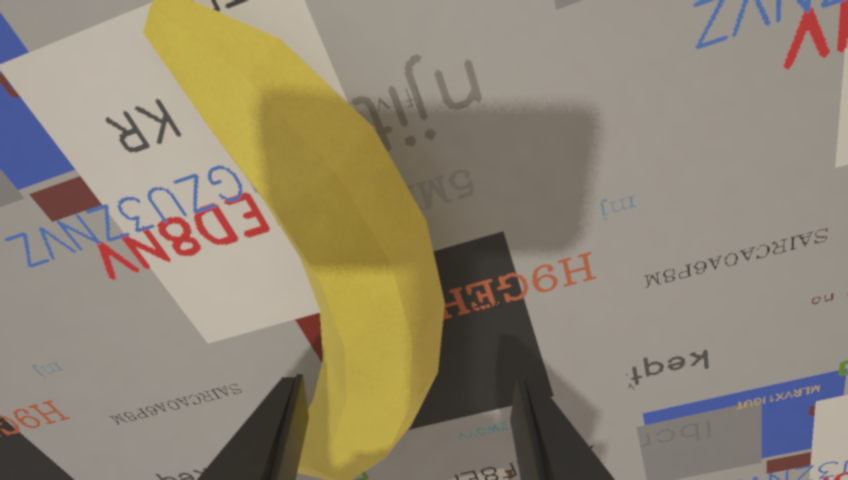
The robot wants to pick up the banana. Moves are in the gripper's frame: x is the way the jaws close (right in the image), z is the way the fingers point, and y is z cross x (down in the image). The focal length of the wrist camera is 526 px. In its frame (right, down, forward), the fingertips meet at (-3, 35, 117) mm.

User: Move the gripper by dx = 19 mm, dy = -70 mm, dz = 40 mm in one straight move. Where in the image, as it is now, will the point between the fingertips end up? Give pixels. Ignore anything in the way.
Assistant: (502, 30)

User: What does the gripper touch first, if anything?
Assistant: The banana

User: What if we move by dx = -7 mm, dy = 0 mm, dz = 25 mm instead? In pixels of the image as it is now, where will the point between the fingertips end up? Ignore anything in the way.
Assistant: (385, 320)
